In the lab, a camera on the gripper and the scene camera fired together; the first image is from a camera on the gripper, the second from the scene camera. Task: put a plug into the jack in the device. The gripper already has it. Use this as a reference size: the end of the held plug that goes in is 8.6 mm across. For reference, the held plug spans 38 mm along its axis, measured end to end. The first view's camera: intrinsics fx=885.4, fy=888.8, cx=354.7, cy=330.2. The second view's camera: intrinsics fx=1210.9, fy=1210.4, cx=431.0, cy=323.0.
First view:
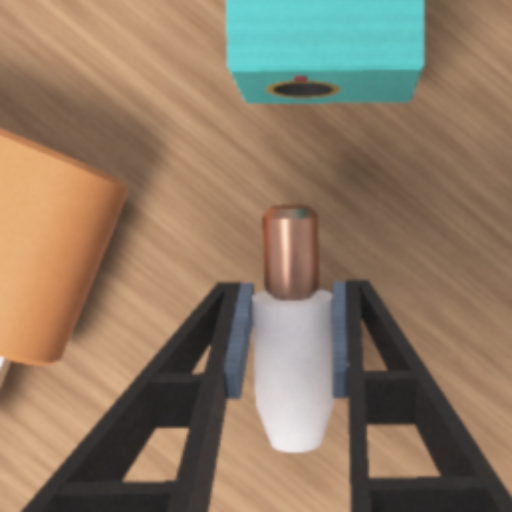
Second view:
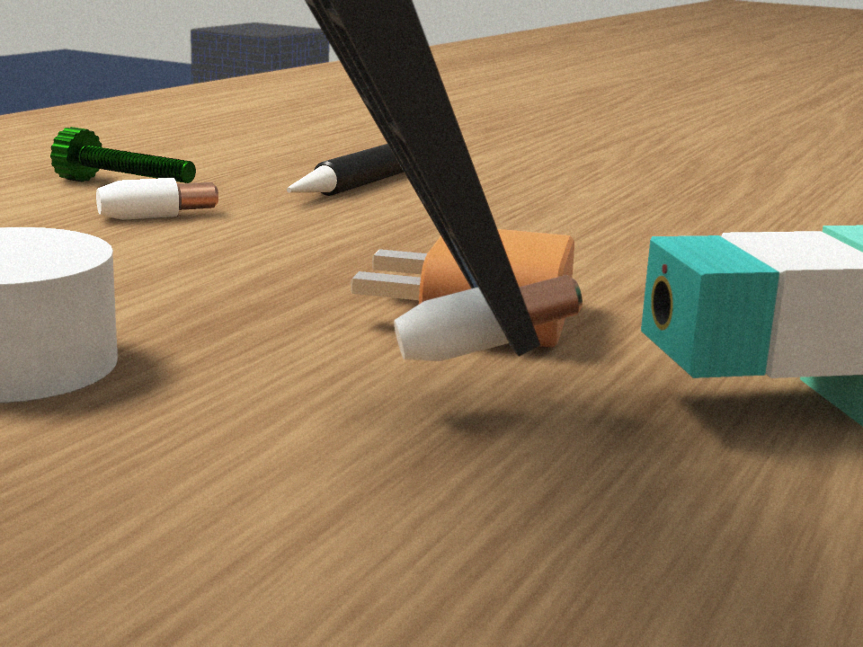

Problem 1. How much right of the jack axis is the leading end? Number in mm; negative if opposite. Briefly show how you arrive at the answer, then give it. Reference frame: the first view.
Leading end at (289,206), jack at (303,89)
Gap along the axis ≈ 18.1 mm
Pushed straight in, it lands at (288,86)
Its miss has a component of 15.0 px left
Scale that way ≈ 6.56 px/mm
Offset = 15.0 / 6.56 = 2.3 mm
=> -2.3
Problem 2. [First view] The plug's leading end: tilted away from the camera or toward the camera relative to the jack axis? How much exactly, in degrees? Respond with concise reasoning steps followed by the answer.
If it were straight, the plug would be seen about 84° from end-on
It's seen about 98° from end-on
Its rear end leans 98 - 84 = 14° away from the camera, so its leading end points toward the camera
=> Toward, 14°
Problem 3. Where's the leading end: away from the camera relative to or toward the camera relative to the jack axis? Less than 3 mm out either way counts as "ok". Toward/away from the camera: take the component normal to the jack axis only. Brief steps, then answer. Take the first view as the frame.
The first view: leading end at (289,206), jack at (303,89)
The second view: leading end at (577,293), jack at (661,302)
Let g be the gap along the axis, d the offset away from the first view's camera, and s the offset to the right in the first view
s ≈ -2.3 mm
In the first view it looks 17.2 mm out along the axis: 0.97 g + 0.23 d = 17.2
In the second view it looks -2.5 mm across the axis (down is positive): 0.93 d + 0.37 s = -2.5
Solving: g = 18.2 mm, d = -1.8 mm
=> ok
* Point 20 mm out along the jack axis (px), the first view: (305,220)
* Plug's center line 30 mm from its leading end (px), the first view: (295,393)
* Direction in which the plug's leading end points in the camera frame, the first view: [-0.01, -0.96, -0.27]
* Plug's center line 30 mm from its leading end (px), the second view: (438,329)
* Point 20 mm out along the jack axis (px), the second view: (571,305)
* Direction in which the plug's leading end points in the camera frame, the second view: [0.96, -0.25, 0.13]
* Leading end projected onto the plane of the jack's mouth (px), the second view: (658,291)
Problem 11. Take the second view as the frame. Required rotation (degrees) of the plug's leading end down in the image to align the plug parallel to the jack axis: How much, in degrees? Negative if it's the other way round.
13
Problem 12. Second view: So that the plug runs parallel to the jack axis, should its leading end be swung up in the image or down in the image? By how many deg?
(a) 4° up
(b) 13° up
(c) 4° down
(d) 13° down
d
